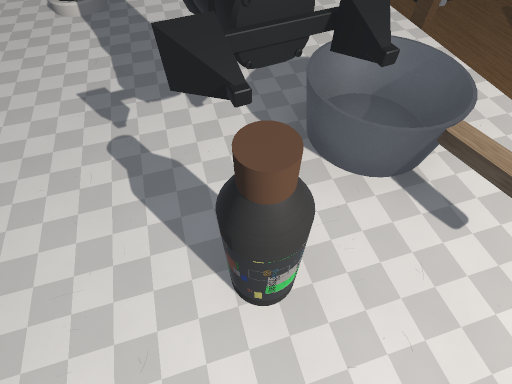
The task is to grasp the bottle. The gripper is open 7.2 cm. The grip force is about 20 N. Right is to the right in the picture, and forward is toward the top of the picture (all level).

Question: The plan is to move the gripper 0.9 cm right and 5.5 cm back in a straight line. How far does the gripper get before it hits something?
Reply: About 1.8 cm
